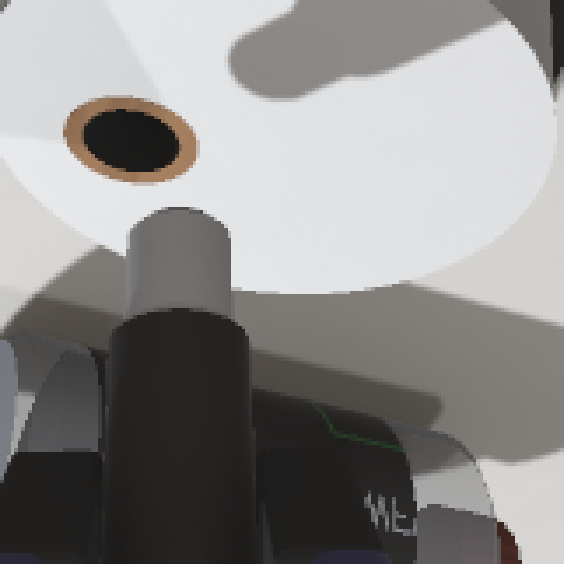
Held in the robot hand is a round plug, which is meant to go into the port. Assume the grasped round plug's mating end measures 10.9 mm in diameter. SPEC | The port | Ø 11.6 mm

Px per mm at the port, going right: 8.5
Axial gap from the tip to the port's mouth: 15.4 mm

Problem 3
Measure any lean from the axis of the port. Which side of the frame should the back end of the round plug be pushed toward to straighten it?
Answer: Left

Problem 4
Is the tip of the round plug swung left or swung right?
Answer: It's swung left.
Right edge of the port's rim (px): x=179, y=150

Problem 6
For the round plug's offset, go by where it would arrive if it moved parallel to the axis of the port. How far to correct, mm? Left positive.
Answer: 7.1 mm

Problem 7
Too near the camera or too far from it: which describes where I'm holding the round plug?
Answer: Too near the camera.

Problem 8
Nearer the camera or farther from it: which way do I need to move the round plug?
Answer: Farther from it.
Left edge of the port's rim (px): x=82, y=131
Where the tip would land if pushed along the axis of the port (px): x=198, y=116
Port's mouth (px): x=130, y=141
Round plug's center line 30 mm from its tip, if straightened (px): x=132, y=493
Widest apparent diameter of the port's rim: 99 px
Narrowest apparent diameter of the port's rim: 61 px
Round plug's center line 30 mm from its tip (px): x=179, y=501
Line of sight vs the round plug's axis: 56 degrees
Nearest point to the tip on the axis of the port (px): x=107, y=249
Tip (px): x=178, y=226
